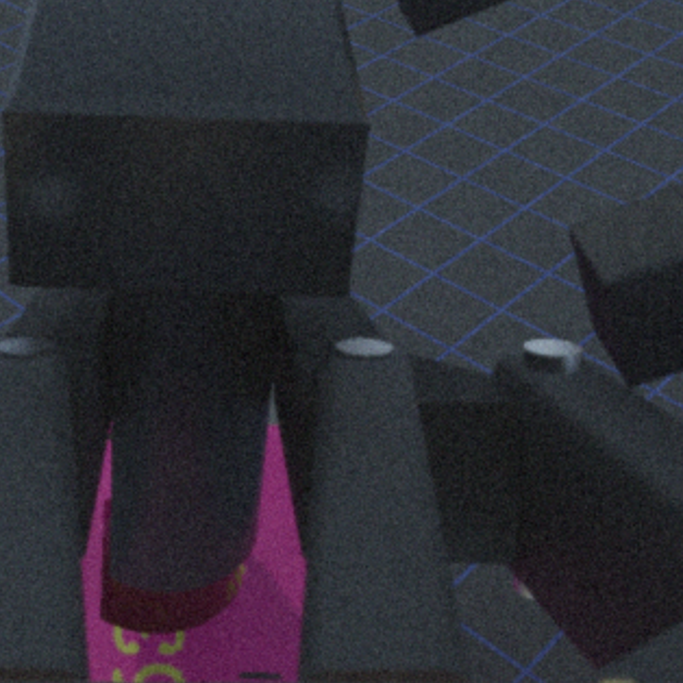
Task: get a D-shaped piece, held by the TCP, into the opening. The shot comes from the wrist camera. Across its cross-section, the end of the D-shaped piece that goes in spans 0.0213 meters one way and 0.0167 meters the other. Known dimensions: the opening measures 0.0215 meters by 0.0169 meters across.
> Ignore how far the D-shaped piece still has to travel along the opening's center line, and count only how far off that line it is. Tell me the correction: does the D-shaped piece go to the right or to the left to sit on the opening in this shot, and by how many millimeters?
To the left, 1.0 millimeters

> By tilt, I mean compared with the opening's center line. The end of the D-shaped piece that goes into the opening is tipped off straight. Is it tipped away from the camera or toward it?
toward

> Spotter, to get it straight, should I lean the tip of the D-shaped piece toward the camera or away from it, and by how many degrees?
Away from the camera, 2°

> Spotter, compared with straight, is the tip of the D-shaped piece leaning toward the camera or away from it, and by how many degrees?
Toward the camera, 2°

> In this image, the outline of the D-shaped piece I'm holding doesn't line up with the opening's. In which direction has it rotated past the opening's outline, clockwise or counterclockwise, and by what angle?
Clockwise, 2°.
